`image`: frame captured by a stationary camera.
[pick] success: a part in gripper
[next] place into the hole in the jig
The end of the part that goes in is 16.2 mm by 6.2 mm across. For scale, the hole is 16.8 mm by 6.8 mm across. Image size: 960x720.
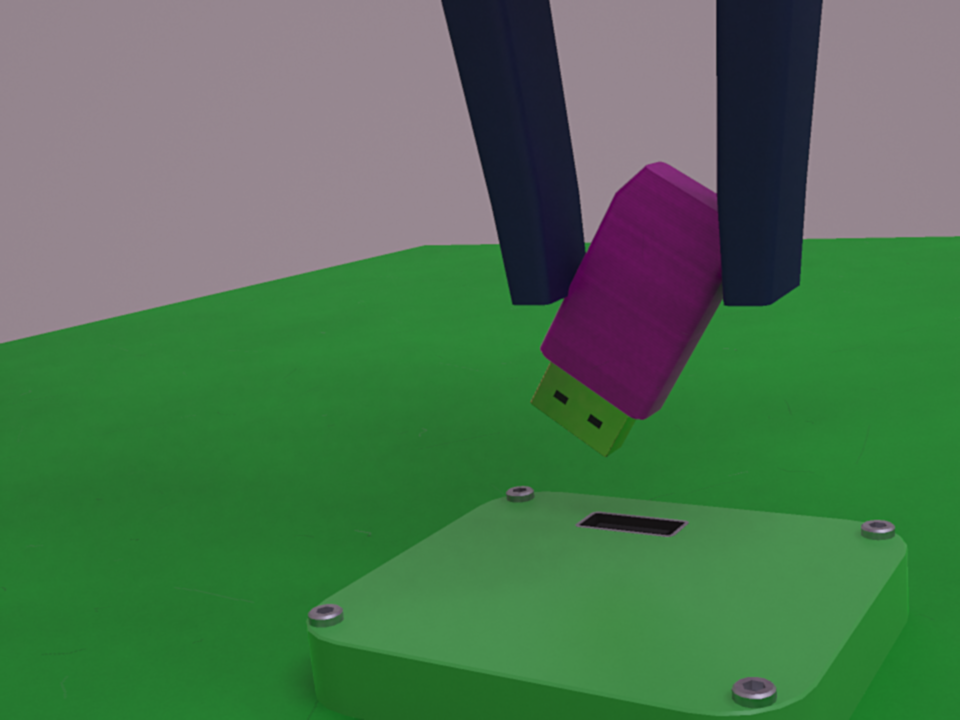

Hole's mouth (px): (631, 524)
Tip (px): (575, 425)
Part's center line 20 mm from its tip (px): (625, 329)
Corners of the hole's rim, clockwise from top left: (577, 525), (595, 512), (686, 522), (669, 536)
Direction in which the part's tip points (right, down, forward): [-0.37, 0.80, 0.47]
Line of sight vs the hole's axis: 70°
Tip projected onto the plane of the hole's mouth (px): (582, 517)
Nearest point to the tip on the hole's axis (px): (624, 429)
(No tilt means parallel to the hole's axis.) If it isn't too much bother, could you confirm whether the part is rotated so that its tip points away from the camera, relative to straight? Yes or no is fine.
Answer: Yes
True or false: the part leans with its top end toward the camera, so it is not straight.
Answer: True
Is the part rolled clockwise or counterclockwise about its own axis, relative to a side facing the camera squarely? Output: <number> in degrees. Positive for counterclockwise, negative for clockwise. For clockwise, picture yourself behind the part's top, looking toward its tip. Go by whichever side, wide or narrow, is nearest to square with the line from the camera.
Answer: -16
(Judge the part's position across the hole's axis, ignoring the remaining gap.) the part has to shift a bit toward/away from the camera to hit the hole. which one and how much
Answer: toward, 4.8 mm
